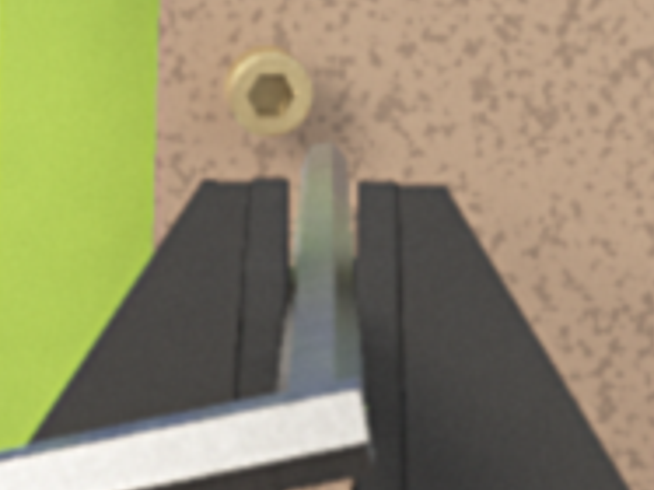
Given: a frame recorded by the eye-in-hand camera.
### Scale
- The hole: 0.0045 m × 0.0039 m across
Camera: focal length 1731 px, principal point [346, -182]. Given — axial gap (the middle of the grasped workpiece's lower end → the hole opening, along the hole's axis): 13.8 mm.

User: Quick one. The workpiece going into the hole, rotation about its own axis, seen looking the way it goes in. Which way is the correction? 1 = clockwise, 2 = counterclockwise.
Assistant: 1
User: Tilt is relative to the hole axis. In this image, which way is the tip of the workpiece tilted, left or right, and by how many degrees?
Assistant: Right, 7 degrees
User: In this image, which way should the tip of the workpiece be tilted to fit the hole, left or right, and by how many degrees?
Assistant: Left, 7 degrees
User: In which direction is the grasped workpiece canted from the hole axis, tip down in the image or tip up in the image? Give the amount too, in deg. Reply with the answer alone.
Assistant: 2 degrees down
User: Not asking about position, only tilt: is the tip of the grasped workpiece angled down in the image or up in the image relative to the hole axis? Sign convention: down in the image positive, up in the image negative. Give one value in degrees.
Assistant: 2
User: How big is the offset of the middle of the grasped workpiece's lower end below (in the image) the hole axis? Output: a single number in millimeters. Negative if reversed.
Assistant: 3.7
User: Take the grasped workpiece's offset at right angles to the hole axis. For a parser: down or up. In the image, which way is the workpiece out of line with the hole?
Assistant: down
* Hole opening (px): [270, 95]
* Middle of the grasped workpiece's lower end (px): [324, 163]
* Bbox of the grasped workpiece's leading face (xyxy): [302, 141, 346, 184]
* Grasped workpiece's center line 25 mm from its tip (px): [323, 216]
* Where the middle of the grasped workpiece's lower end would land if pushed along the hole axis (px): [306, 135]
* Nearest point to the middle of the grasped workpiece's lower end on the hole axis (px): [285, 119]
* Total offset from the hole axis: 4.9 mm
